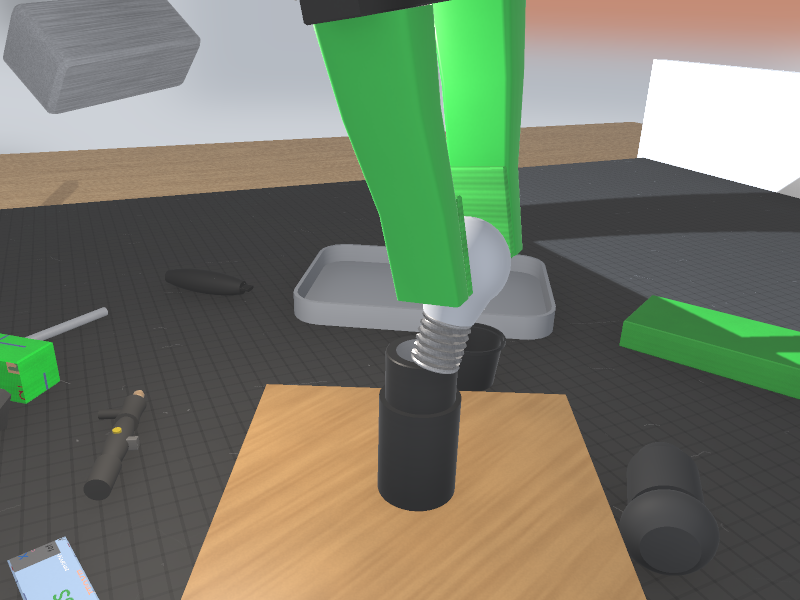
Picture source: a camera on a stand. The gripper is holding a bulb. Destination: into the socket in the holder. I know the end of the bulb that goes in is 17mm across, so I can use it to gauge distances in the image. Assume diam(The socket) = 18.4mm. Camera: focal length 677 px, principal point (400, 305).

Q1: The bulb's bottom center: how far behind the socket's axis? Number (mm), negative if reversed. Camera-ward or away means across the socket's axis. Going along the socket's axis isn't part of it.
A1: -13.1
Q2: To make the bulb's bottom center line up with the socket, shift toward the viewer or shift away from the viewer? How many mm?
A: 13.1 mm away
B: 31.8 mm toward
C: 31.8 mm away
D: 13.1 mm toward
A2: A
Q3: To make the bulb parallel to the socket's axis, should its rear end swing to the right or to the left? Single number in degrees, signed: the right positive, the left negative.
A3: -12.8
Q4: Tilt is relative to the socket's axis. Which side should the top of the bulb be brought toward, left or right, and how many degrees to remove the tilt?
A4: Left, 12.8°
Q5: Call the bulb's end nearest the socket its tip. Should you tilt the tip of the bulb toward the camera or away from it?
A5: away
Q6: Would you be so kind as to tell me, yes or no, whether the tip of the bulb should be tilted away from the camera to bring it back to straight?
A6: Yes
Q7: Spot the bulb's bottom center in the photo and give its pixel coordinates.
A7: (434, 363)
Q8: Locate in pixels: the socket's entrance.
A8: (422, 350)
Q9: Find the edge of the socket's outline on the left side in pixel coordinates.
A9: (396, 349)
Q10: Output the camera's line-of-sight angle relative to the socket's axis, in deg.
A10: 62.8°
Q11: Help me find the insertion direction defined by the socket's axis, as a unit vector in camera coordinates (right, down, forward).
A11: [-0.03, 0.92, 0.40]
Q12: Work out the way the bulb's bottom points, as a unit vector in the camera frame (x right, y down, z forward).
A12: [-0.26, 0.92, 0.29]
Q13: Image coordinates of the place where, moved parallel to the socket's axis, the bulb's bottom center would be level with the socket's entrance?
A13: (434, 369)
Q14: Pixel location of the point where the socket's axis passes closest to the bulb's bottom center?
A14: (422, 344)
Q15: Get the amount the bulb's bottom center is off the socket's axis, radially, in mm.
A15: 13.8 mm
